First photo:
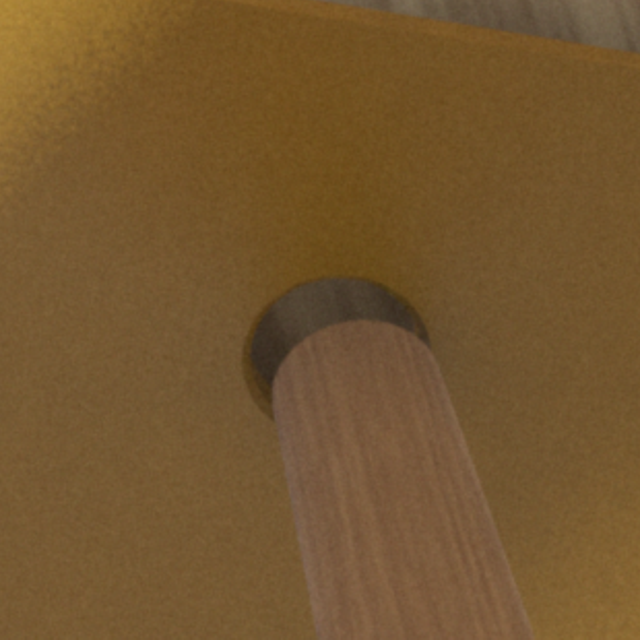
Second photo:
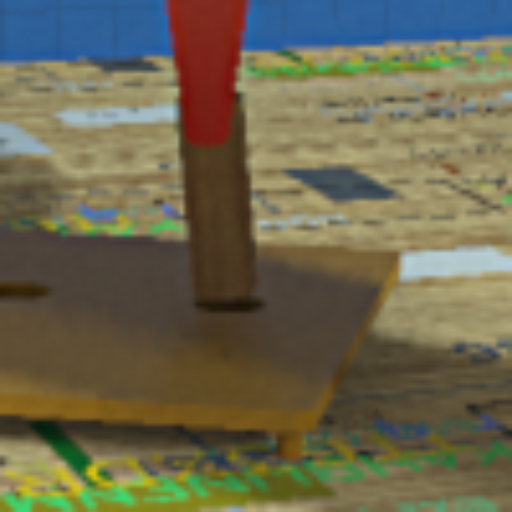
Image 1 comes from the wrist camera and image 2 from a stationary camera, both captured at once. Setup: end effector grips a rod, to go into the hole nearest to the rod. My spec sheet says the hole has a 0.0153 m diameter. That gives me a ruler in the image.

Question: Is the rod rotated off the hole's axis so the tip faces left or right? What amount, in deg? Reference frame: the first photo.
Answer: Left, 2 degrees
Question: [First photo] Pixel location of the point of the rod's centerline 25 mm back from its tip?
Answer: [413, 600]
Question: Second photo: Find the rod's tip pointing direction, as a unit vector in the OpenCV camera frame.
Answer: [0.07, 0.96, 0.29]
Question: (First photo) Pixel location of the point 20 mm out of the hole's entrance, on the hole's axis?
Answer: [364, 494]
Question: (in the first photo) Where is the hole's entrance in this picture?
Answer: [336, 359]
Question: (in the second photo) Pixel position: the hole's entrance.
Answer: [230, 303]
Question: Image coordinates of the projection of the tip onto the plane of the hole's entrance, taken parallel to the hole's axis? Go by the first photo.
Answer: [351, 370]
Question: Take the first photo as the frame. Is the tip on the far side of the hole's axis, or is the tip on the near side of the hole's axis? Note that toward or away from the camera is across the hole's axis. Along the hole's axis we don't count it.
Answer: Far side
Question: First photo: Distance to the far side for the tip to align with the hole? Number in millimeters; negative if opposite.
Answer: -1.4
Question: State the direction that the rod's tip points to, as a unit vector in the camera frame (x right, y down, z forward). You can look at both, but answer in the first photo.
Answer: [-0.05, -0.42, 0.91]
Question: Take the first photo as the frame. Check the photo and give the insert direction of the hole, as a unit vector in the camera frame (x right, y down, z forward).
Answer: [0.00, -0.34, 0.94]
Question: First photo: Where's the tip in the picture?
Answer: [356, 391]
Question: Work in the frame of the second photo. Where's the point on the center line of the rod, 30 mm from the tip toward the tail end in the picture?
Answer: [214, 157]
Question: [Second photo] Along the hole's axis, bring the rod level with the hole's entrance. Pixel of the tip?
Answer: [224, 304]
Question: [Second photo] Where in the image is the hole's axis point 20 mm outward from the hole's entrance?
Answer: [230, 215]
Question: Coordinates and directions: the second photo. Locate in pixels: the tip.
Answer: [225, 289]
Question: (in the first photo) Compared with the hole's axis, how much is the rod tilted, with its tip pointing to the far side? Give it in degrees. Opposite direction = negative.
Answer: -5
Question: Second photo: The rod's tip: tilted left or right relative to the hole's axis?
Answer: Right
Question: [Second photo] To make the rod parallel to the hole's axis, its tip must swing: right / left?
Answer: Left
